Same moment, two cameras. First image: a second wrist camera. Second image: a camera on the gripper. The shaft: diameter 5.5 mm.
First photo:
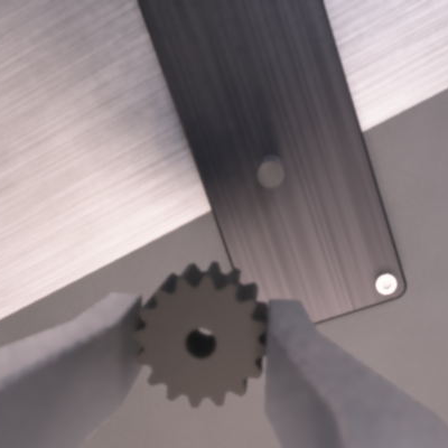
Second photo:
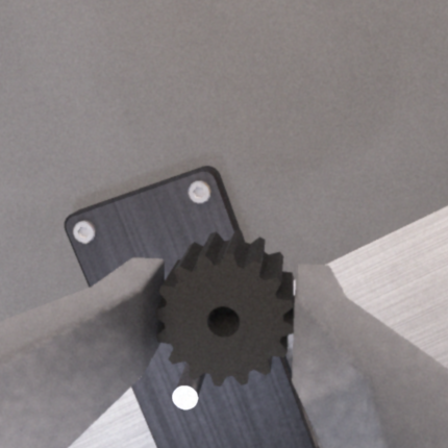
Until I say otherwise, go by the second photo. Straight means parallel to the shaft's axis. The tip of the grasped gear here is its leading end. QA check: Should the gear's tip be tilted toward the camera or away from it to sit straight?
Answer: The tip should be tilted 2° away from the camera.
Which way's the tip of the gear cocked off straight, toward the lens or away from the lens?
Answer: Toward
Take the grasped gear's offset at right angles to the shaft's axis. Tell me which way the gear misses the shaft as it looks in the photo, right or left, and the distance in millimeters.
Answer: Right, 2 millimeters
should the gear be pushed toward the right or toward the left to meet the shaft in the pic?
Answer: toward the left
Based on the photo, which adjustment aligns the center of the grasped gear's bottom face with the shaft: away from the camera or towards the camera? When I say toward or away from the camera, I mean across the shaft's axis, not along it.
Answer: Away
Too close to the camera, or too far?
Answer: Too close.
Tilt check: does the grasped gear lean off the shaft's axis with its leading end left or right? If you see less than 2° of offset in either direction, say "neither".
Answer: neither
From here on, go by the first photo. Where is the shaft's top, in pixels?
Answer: [270, 174]
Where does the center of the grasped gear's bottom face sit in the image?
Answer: [209, 321]
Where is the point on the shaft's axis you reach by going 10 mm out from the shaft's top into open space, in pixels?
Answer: [270, 178]
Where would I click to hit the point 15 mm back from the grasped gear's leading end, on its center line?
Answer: [201, 341]
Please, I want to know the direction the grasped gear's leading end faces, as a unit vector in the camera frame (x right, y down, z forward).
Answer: [0.05, -0.22, 0.97]
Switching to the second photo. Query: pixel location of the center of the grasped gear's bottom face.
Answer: [232, 291]
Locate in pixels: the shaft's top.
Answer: [185, 397]
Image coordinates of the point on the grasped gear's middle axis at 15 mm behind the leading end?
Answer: [224, 318]
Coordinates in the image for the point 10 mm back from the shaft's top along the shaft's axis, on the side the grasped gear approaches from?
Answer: [177, 418]
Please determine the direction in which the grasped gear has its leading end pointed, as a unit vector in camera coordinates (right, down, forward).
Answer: [0.06, -0.29, 0.96]
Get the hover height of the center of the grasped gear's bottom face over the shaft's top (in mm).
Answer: 12 mm
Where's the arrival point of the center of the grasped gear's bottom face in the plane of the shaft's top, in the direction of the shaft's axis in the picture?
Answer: [238, 275]
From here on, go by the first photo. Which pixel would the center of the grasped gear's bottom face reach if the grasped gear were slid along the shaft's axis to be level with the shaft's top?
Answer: [214, 305]
